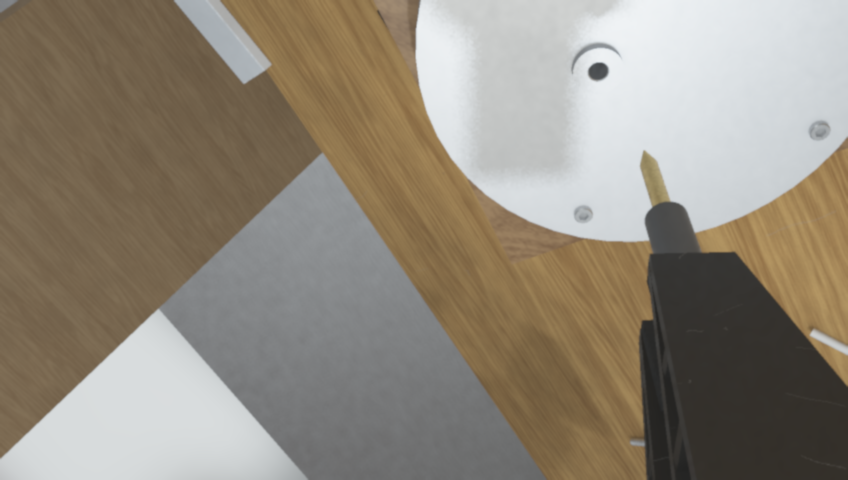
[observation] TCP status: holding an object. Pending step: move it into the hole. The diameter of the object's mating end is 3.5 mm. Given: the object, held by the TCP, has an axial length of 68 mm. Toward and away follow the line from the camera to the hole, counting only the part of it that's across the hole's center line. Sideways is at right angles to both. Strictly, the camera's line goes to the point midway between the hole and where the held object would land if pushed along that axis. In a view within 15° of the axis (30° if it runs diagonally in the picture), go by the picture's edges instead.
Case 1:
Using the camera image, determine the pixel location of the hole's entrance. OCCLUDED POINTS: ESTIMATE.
(598, 71)
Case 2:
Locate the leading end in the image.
(644, 151)
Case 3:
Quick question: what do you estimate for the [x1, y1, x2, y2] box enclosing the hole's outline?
[588, 62, 608, 80]
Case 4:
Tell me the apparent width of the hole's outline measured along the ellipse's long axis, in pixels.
20 px
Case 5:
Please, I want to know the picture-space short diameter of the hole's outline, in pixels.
17 px
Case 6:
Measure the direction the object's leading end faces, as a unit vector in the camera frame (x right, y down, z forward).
[0.03, -0.59, 0.80]
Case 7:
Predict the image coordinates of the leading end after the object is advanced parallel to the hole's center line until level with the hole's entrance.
(614, 57)
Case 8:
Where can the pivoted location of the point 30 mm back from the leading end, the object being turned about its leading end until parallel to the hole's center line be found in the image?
(673, 241)
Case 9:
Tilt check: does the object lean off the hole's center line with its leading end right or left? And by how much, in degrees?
0°
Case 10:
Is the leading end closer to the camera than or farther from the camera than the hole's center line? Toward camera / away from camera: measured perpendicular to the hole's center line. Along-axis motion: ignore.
closer
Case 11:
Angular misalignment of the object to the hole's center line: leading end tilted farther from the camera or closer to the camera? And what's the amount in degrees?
0°
